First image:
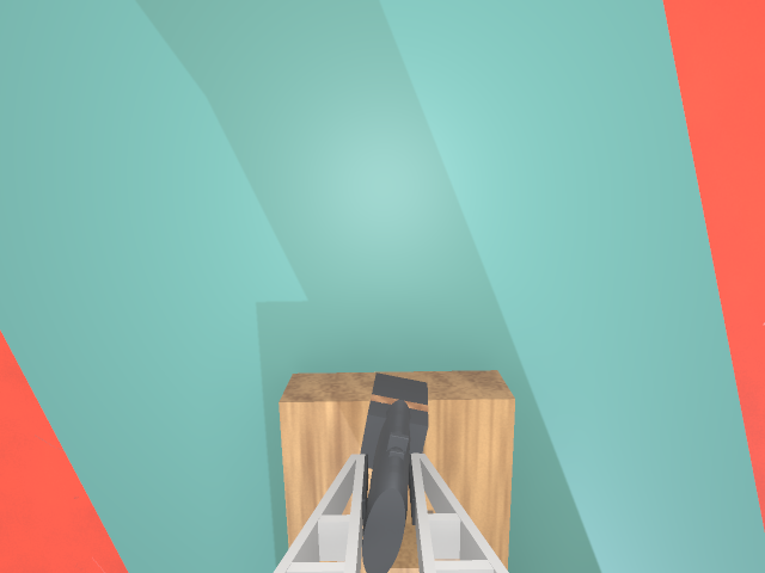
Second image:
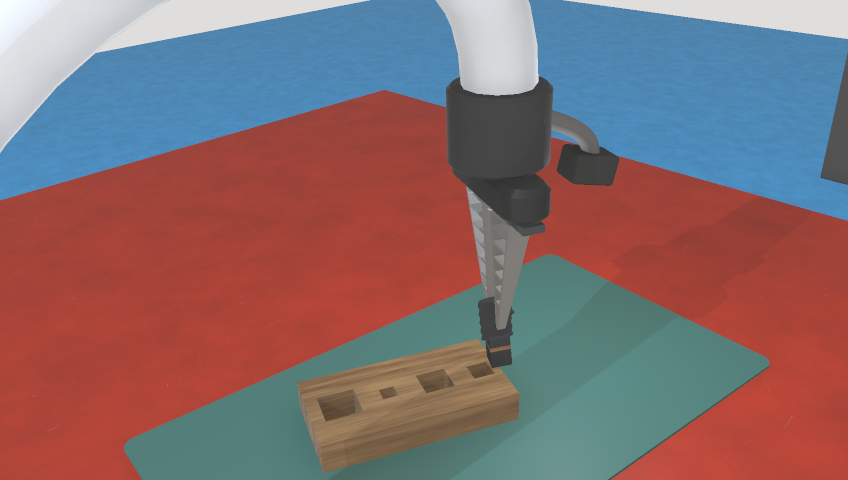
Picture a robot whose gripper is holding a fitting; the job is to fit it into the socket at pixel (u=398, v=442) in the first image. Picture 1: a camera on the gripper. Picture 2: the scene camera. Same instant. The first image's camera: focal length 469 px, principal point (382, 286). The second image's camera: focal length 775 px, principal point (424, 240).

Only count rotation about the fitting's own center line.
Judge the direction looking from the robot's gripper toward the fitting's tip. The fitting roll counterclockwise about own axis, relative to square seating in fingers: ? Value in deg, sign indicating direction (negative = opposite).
-11
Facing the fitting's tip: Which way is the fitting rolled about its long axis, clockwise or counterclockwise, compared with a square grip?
counterclockwise
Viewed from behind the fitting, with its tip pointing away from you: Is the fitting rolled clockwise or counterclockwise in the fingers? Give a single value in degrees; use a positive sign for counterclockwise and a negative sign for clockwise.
-11
